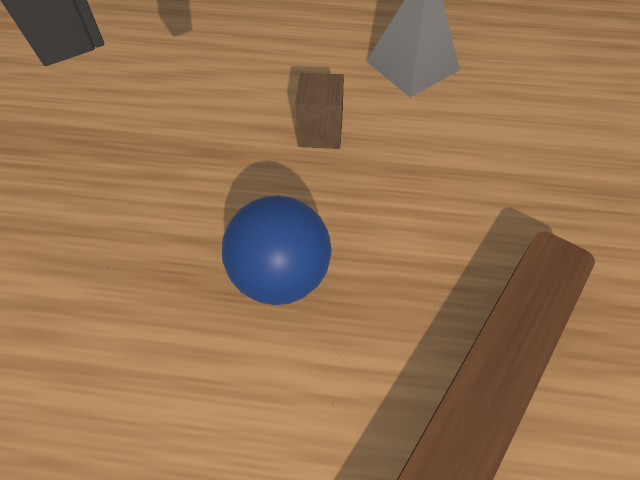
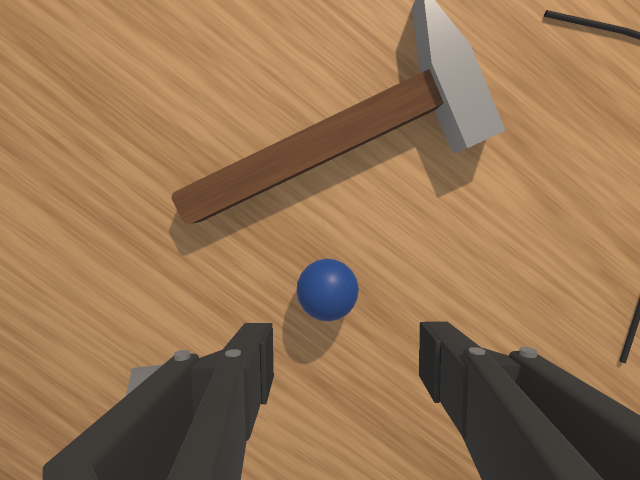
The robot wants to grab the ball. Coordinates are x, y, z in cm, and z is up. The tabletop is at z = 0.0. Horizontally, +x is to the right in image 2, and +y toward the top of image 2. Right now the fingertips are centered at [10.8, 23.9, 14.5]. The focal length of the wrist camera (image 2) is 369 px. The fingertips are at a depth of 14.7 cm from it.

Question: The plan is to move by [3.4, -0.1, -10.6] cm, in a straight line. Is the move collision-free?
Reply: No

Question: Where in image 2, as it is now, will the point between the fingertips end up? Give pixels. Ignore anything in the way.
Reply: [385, 289]

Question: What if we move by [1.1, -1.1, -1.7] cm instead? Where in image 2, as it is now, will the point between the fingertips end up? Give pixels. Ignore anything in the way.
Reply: [367, 358]
